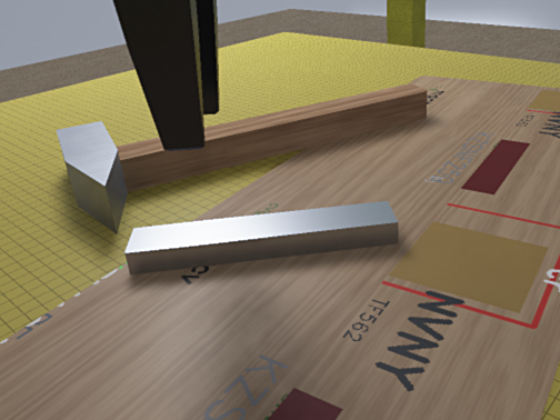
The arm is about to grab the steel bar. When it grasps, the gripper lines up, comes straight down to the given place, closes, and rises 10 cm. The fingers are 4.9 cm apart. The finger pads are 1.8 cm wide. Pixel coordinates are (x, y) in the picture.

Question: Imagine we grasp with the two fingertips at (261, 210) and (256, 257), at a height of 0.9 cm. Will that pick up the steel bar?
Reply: Yes
